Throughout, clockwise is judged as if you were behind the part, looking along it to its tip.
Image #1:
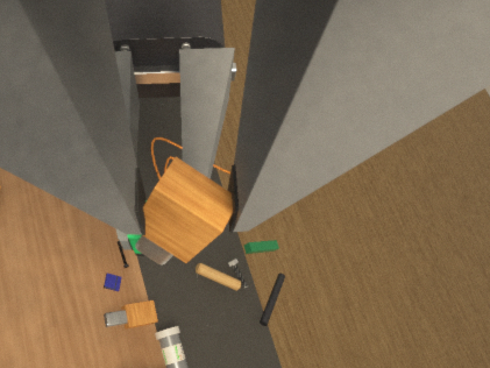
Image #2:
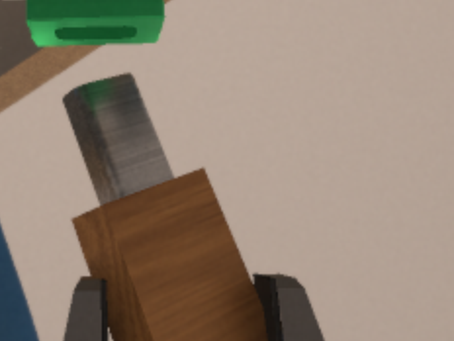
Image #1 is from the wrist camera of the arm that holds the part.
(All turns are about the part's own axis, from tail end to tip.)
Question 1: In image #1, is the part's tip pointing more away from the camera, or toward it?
Away
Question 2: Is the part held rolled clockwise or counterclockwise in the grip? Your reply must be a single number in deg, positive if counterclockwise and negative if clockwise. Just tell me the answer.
-30
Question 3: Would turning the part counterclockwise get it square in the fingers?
Yes
